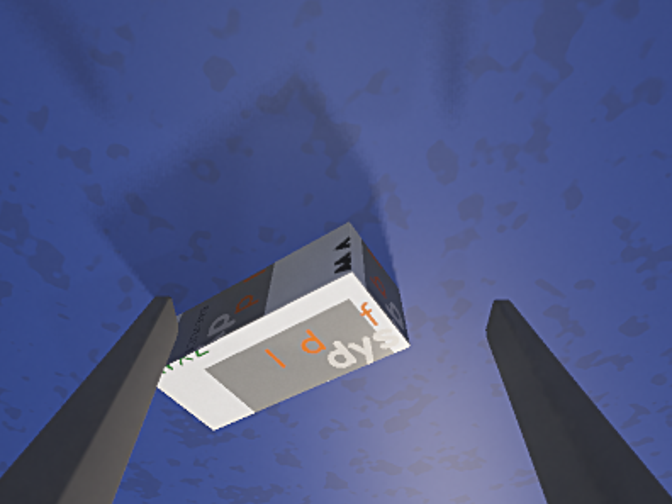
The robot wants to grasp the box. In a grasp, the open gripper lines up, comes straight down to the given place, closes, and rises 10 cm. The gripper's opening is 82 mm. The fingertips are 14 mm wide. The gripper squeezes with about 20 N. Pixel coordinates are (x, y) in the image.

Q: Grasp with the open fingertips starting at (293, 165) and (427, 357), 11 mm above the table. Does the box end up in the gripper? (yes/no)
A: yes
